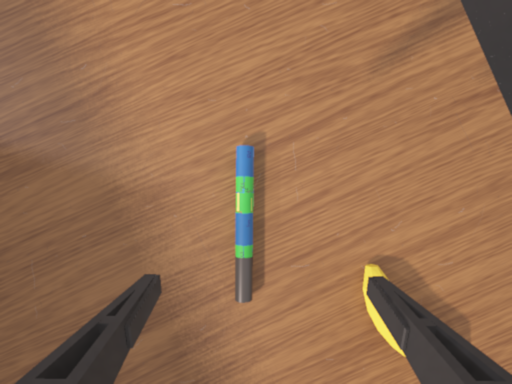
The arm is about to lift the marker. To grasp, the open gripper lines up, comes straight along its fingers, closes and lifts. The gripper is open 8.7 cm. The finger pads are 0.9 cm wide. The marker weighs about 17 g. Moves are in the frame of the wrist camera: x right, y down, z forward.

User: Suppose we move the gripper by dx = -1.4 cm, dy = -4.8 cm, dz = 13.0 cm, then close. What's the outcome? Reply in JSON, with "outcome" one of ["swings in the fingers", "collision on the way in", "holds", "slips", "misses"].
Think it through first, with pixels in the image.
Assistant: Open fingertips: (195, 181) and (293, 182)
Their height above the table: 1.5 cm
Way in: clear.
The fingers overlap it by 0.2 cm from their tips.
They meet a corner or a slope.
That's too steep for friction to hold.
Answer: {"outcome": "slips"}

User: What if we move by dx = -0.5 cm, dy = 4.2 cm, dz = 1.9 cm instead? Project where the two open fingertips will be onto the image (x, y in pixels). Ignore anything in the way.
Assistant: (164, 357) and (340, 358)

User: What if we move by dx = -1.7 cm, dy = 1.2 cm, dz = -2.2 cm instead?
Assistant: (89, 338) and (343, 340)

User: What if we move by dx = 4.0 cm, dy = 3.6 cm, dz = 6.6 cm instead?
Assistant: (256, 304) and (386, 305)

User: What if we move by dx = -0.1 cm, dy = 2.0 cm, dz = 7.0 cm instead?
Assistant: (194, 278) and (323, 279)

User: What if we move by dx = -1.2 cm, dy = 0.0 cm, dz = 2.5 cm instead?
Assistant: (154, 267) and (323, 268)

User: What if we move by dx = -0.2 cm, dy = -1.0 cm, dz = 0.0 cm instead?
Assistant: (156, 259) and (361, 261)

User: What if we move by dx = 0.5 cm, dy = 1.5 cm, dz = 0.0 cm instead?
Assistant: (172, 318) and (377, 320)

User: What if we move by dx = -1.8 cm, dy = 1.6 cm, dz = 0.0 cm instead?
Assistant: (118, 320) and (324, 322)
